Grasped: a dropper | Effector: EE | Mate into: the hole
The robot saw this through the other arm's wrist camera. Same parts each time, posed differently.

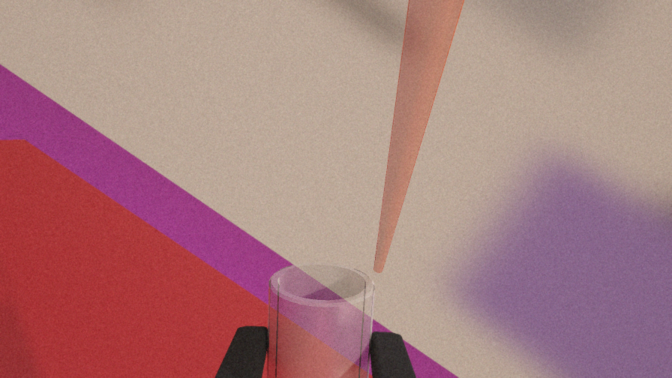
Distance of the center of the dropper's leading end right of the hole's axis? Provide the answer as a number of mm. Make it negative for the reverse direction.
9.2
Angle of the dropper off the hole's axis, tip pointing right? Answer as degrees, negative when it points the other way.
-5
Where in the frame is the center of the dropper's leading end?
[378, 269]

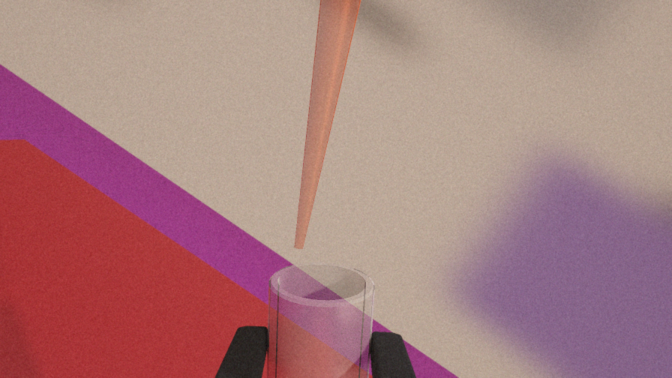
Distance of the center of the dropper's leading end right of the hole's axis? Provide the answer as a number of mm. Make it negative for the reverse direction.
-4.2
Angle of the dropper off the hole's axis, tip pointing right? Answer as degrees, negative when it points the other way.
-7
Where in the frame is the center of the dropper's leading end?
[298, 247]

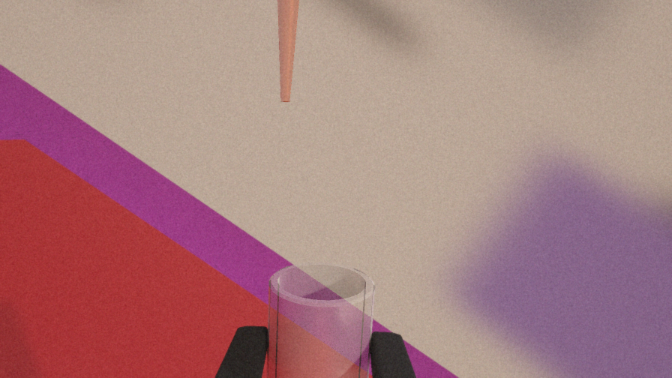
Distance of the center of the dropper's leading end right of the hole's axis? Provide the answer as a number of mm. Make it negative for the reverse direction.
-7.3
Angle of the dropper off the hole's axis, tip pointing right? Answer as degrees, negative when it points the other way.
0
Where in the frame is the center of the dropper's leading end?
[285, 101]

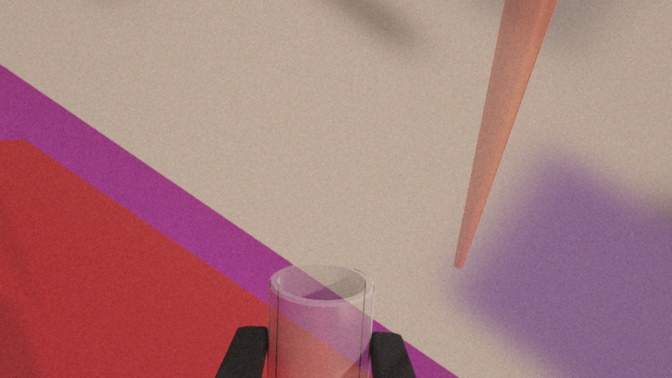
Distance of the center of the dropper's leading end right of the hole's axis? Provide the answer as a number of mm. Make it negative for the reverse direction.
22.1
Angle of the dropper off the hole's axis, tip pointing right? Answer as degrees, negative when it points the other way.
-7
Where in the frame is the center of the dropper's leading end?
[458, 266]

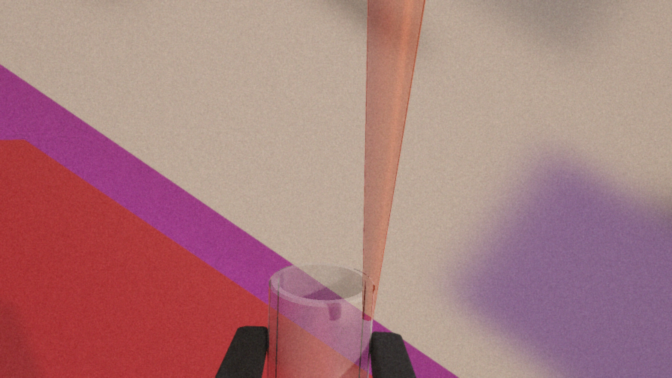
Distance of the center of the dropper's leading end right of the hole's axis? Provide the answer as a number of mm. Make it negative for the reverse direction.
7.1
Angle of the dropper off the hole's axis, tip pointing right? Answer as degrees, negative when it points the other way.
-1
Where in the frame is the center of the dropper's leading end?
[367, 317]

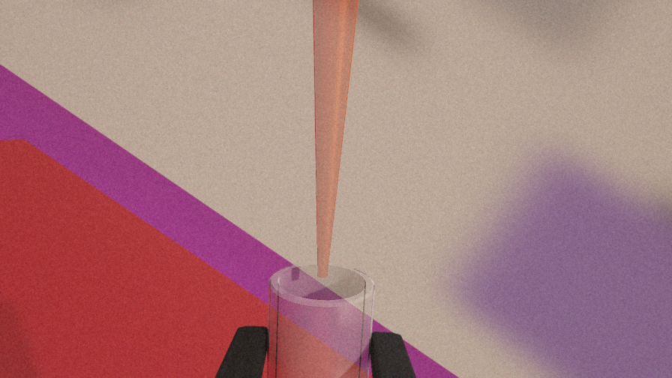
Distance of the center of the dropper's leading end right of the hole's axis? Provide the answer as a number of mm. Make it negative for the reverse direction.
0.0
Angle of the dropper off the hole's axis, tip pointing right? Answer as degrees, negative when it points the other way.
0
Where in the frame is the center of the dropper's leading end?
[322, 276]

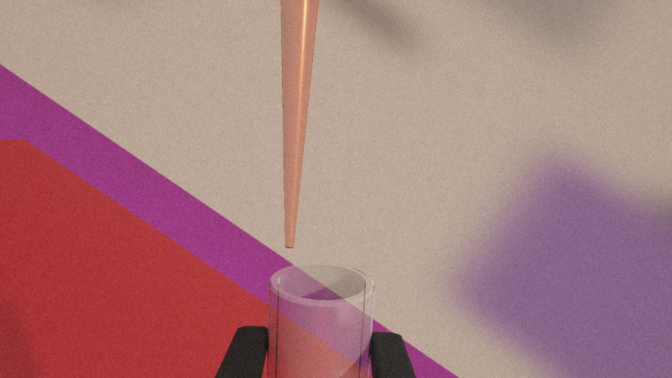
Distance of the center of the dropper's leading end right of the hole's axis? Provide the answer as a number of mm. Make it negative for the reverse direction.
-5.8
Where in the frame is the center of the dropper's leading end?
[289, 247]

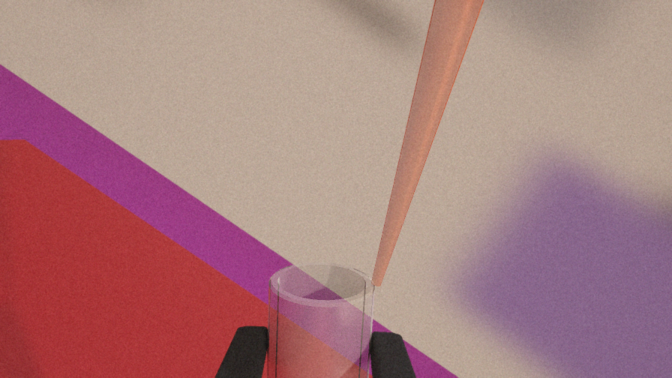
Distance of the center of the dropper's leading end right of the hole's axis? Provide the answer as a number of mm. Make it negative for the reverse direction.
8.7
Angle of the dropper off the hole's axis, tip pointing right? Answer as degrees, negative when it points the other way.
-12
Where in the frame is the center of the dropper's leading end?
[375, 284]
